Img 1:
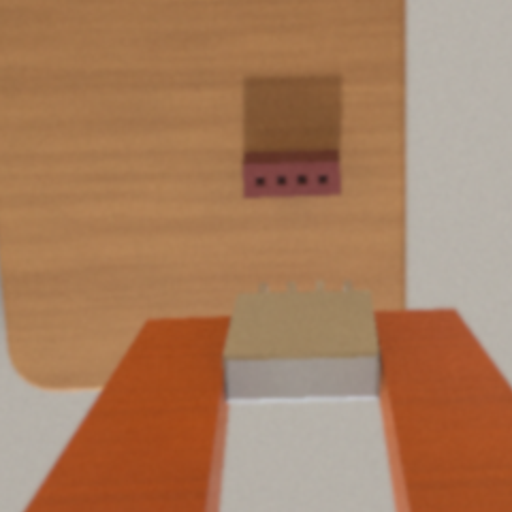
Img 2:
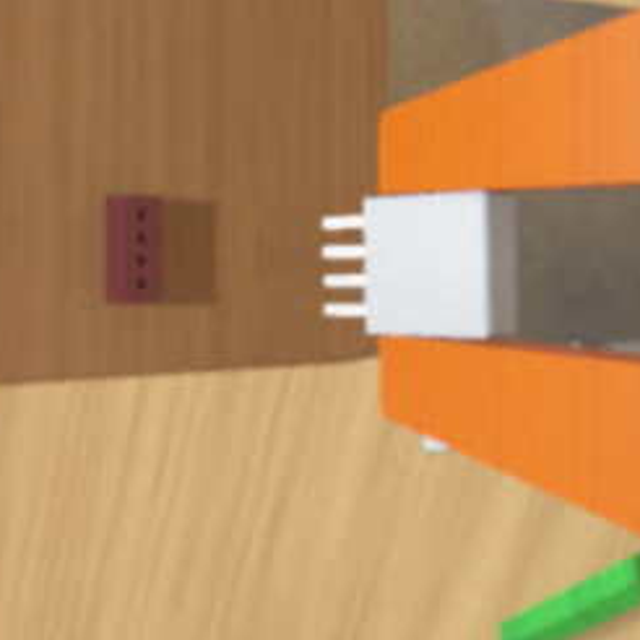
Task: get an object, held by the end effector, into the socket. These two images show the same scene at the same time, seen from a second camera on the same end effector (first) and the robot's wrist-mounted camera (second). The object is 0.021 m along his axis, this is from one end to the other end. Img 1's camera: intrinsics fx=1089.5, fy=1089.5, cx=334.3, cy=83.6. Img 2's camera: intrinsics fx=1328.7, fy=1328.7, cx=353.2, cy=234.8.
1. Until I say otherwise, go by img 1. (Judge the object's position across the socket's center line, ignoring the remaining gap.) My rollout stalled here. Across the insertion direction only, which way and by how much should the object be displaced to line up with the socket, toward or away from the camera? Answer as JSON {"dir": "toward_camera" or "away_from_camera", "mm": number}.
{"dir": "away_from_camera", "mm": 1.6}
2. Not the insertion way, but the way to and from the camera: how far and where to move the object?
1.6 mm farther from the camera
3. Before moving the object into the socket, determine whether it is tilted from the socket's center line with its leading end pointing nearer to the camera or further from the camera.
Further
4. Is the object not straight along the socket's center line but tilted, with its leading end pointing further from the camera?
Yes
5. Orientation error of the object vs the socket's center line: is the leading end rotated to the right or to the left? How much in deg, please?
Right, 1.6°
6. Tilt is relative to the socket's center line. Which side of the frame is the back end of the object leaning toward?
Left
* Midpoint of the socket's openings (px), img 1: (291,180)
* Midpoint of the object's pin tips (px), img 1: (305,285)
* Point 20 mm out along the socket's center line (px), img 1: (292,242)
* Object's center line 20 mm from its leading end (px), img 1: (301,373)
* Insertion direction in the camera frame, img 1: [-0.04, -0.24, 0.97]
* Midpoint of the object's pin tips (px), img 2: (327,266)
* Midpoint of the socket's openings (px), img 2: (143,249)
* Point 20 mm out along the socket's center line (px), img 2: (233,251)
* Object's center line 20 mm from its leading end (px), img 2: (492,264)
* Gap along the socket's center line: 34.2 mm
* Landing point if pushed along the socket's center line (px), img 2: (156,260)
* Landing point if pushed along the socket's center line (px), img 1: (301,167)
